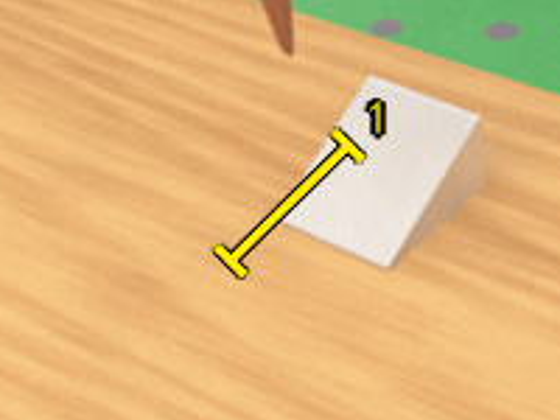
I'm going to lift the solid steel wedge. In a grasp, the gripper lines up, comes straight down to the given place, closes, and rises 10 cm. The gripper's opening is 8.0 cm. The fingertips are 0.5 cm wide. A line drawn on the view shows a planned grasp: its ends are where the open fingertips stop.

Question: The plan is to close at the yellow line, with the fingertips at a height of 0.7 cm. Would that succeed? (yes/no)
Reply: no
